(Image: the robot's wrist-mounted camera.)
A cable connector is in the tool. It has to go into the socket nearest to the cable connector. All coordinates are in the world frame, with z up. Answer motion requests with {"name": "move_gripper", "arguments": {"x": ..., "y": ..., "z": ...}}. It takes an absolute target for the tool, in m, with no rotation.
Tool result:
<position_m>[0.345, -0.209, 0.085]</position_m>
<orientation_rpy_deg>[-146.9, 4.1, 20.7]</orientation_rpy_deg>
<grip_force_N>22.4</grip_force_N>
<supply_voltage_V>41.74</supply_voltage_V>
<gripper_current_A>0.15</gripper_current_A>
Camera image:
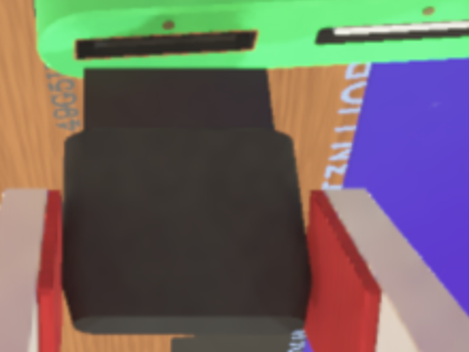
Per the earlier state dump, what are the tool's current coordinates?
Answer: [0.345, -0.209, 0.085]
